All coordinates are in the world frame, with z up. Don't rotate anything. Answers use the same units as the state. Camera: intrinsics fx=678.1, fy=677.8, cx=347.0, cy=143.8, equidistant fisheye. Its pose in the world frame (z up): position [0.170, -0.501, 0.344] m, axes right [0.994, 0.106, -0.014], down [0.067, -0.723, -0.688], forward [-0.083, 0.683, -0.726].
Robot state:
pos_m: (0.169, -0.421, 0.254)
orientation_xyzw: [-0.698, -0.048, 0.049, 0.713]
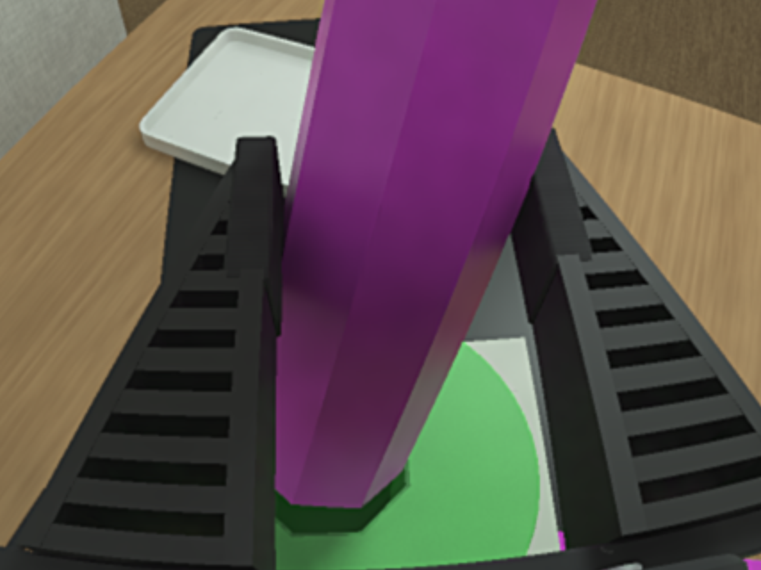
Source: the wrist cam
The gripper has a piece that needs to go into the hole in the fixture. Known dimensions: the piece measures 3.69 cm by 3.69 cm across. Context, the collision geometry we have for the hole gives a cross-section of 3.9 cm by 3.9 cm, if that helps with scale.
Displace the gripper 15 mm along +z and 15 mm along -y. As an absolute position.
(0.169, -0.436, 0.269)
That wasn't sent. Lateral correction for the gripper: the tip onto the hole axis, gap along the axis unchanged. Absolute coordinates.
(0.169, -0.422, 0.254)
